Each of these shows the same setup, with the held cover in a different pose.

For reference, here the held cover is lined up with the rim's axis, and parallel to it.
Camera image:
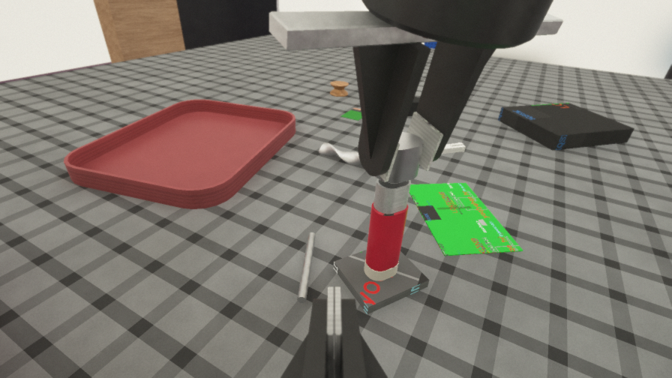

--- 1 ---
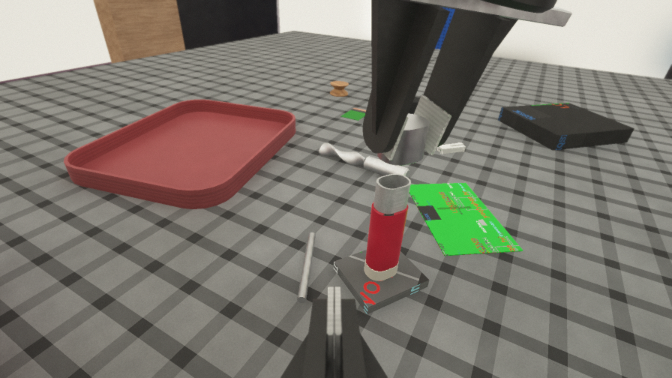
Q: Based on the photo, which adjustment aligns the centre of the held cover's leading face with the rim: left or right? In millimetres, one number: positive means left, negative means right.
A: 1.2

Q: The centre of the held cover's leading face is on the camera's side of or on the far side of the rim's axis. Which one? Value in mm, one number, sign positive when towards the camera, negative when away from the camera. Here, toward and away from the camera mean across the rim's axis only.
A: -1.3

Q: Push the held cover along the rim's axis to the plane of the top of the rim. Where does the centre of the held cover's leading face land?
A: [396, 180]

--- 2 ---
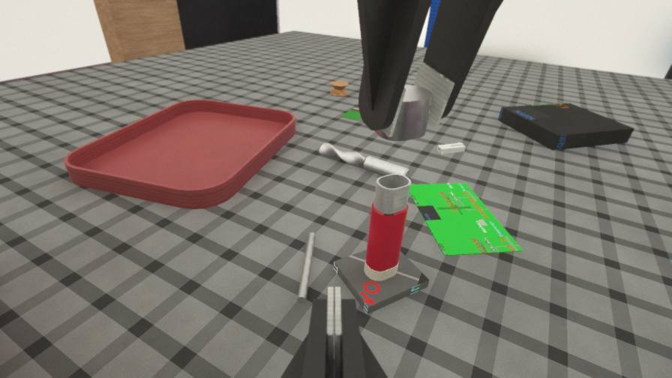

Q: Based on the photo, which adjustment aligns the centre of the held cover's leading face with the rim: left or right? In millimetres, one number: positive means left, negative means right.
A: -0.5

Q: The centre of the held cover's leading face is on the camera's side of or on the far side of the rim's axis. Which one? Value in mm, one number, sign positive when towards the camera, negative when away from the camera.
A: 5.2

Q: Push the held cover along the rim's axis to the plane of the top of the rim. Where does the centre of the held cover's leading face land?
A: [391, 186]

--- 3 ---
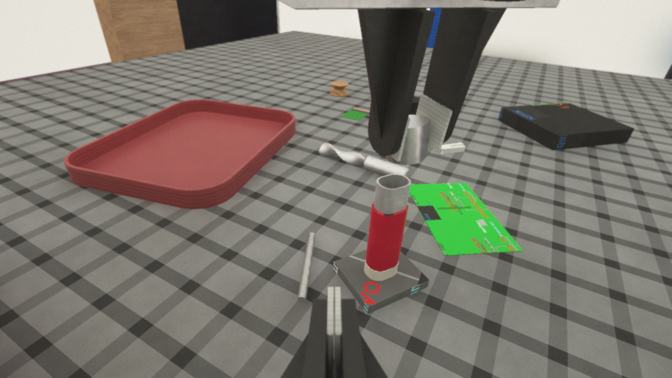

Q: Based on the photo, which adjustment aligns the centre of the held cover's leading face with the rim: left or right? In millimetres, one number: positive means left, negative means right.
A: 4.4

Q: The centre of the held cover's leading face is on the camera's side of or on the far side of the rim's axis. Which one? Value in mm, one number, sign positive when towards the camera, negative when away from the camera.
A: -3.8

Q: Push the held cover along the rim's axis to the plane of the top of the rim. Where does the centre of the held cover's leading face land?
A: [403, 178]

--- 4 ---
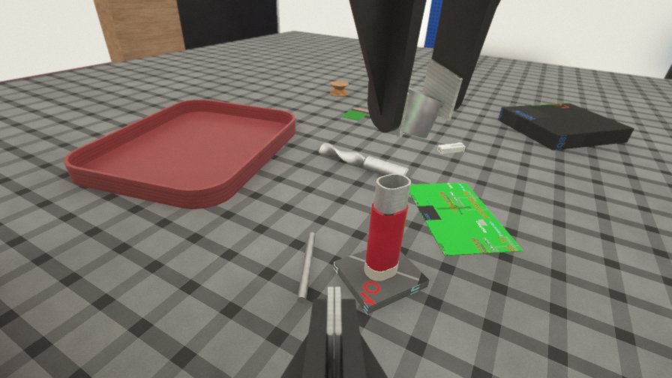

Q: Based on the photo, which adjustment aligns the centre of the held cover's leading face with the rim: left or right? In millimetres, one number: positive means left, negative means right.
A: 1.5

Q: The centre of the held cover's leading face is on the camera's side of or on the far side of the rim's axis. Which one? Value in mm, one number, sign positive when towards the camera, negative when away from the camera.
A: -2.5

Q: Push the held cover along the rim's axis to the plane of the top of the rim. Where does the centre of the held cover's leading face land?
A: [397, 179]
